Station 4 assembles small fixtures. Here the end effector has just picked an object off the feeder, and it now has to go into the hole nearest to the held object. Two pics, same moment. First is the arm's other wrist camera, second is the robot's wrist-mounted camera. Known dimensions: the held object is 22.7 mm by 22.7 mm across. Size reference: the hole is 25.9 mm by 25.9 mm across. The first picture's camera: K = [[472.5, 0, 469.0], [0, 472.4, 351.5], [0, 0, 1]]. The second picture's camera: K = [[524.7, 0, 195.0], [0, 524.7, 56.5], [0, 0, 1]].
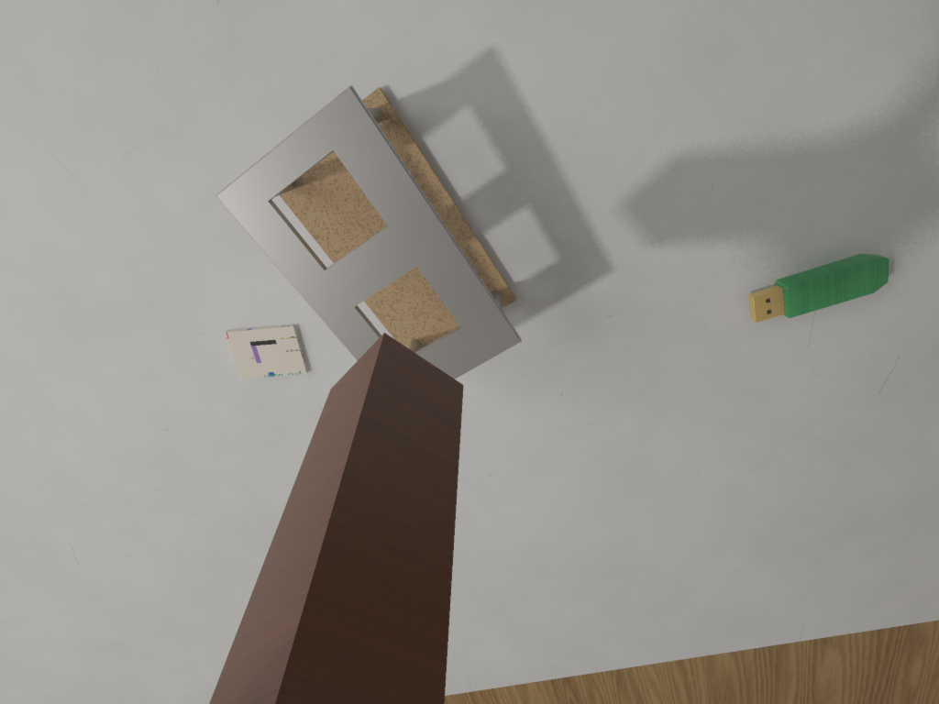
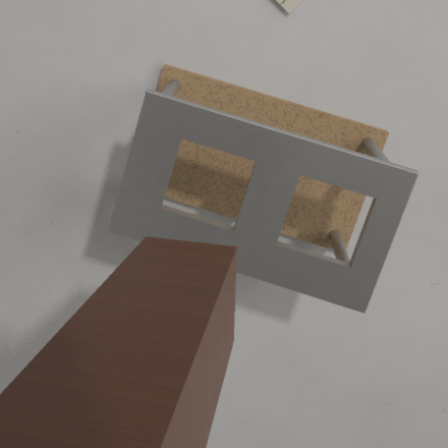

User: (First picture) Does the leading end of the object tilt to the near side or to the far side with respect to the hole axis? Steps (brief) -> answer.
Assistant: If it were straight, the object would be seen about 32° from end-on
It's seen about 43° from end-on
Its tail end leans 43 - 32 = 11° to the far side, so its leading end points to the near side
So: near side

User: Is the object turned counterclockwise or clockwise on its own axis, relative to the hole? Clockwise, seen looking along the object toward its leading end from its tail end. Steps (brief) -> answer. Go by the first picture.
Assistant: Across its leading end, its midline runs from (361, 361) to (430, 404)
Matched to the hole, that would run from (369, 355) to (422, 409)
So it's rolled about 15° counterclockwise
So: counterclockwise

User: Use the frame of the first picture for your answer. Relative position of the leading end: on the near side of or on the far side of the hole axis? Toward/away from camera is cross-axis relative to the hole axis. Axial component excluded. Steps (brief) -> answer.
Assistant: The first picture: leading end at (397, 383), hole at (408, 317)
The second picture: leading end at (190, 286), hole at (207, 185)
Let g be the gap along the axis, d the offset away from the first picture's camera, and s the offset to the right in the first picture
s ≈ 2.6 mm
In the first picture it looks 15.9 mm out along the axis: 0.41 g + 0.91 d - 0.02 s = 15.9
In the second picture it looks 24.4 mm out along the axis: 0.39 g - 0.78 d + 0.48 s = 24.4
Solving: g = 49.7 mm, d = -4.8 mm
So: near side
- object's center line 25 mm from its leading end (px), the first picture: (378, 467)
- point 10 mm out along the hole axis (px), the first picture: (404, 329)
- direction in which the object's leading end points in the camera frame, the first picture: [0.03, -0.62, 0.79]
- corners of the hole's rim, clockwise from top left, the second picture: (181, 138), (256, 161), (233, 231), (160, 208)
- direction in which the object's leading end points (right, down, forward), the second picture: [0.21, 0.01, 0.98]
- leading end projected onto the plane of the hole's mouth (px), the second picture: (205, 200)
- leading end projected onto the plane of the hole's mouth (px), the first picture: (419, 307)

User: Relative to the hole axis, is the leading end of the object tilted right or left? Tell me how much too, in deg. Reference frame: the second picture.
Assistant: 8° right

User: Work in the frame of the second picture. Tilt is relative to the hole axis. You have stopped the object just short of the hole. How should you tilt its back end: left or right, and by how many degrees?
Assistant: Right, 8°
